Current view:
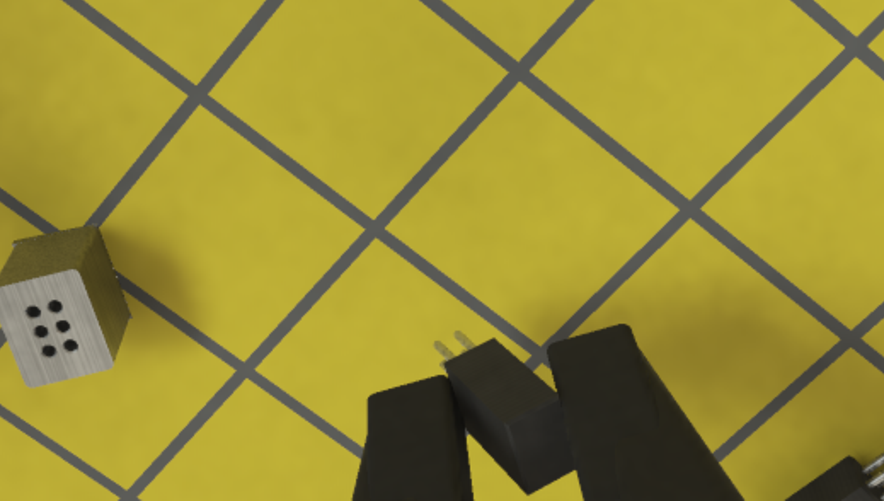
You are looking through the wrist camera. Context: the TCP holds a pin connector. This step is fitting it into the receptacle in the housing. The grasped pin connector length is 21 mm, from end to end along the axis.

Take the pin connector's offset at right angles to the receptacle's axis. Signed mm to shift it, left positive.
44 mm

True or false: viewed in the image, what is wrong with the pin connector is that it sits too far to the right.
True

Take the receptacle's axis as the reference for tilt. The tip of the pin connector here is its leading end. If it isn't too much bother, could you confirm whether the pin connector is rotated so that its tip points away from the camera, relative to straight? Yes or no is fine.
Yes

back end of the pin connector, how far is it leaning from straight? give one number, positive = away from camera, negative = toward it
-9°

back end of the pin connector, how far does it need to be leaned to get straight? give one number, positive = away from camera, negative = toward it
+9°

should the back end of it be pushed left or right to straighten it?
left

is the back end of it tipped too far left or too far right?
right

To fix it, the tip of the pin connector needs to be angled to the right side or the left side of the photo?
It needs to be angled to the right side.
